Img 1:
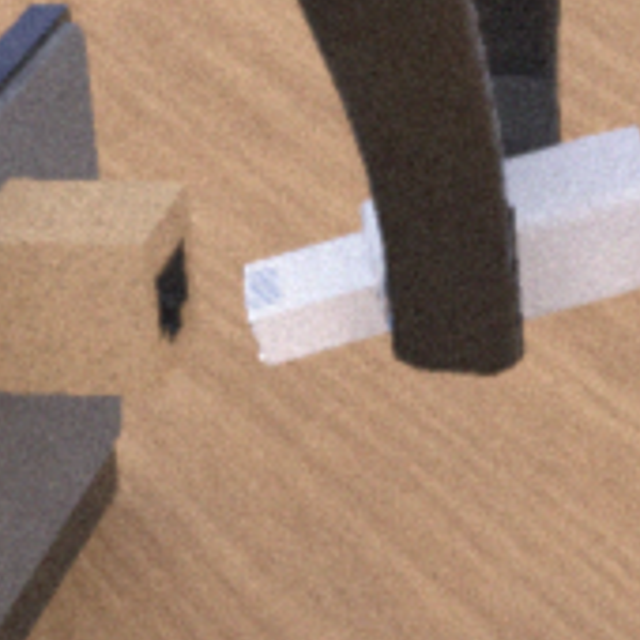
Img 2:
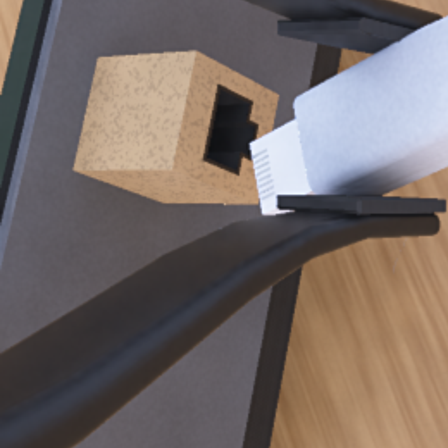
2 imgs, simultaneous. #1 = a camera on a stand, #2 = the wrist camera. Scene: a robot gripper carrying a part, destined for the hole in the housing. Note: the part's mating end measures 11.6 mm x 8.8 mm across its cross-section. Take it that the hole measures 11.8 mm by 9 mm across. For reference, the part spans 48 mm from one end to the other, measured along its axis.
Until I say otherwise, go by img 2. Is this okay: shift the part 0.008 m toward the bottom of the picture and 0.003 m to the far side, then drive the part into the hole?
No. That move goes the wrong way. Swing the part's tail end 18° toward the bottom of the picture and 7° to the far side, pivoting on its leading end. Twist it 12° clockwise, as seen from its tail end. Shift the part 0.008 m toward the top of the picture and 0.003 m to the far side. Then push it straight in.
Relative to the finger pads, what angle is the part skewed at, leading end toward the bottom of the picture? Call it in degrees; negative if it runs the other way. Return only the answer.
20
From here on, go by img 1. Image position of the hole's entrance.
[171, 288]
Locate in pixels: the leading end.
[253, 316]
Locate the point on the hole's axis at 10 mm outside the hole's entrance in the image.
[253, 290]
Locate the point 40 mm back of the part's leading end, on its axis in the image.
[590, 218]
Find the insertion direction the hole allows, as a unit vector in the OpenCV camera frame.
[-0.96, -0.05, 0.28]
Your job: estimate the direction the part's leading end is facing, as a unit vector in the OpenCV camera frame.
[-0.95, 0.26, 0.15]
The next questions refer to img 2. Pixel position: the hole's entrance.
[228, 130]
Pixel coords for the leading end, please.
[272, 180]
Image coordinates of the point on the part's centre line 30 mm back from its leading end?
[402, 116]
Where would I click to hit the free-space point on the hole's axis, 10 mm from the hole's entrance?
[274, 129]
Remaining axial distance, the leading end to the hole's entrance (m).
0.012 m
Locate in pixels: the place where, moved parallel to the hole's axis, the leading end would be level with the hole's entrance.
[215, 180]
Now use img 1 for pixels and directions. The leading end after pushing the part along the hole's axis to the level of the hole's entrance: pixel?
[151, 313]
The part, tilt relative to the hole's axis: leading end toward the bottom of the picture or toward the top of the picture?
Down
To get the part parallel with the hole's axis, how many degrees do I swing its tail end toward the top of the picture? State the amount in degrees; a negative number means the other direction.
-17
